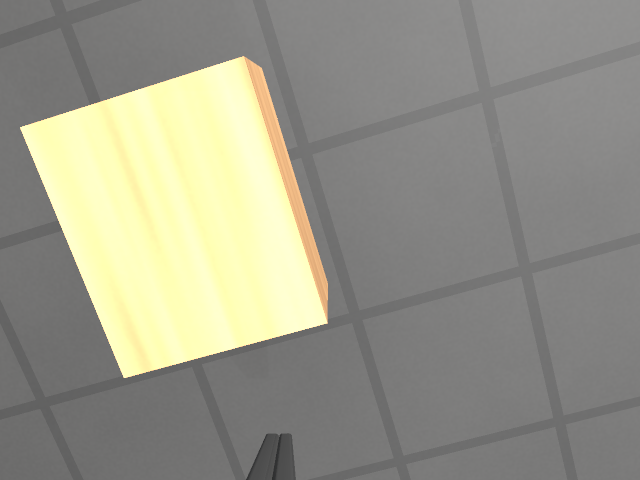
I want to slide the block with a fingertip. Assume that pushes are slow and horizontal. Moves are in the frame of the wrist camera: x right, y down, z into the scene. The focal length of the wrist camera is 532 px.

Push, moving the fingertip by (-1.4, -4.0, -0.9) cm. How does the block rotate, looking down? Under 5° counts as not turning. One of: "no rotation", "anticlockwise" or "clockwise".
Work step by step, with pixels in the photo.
The push goes from (280, 452) to (190, 223).
In the photo, it goes mostly up.
The center of mass is at (195, 216). Projected to the push's height, it's at (190, 220).
The push's line passes through the center of mass.
Pushing up, through the center of mass, slides it with almost no turn.
Answer: no rotation
